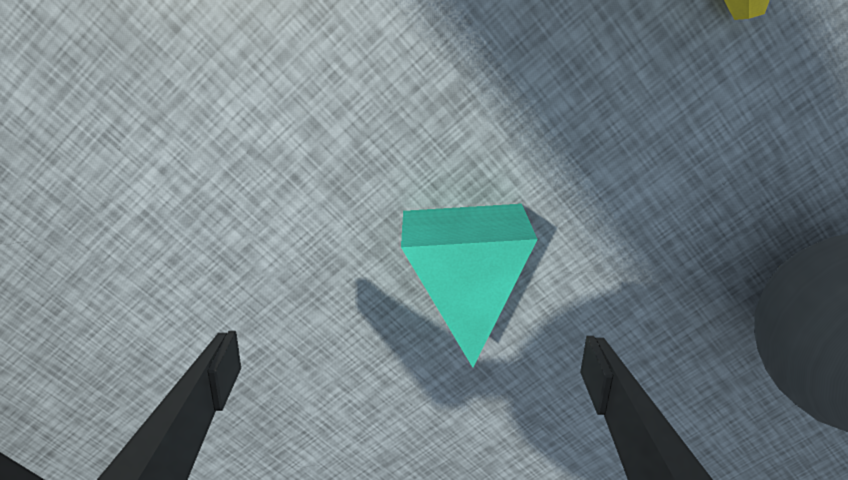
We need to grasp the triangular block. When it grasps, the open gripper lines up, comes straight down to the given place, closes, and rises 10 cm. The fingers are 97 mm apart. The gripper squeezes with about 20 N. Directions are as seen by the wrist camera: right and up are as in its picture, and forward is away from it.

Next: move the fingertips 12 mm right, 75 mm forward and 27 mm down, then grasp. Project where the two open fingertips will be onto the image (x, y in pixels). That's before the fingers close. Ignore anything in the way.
(327, 379) and (561, 382)

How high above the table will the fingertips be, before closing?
19 mm

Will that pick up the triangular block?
No.
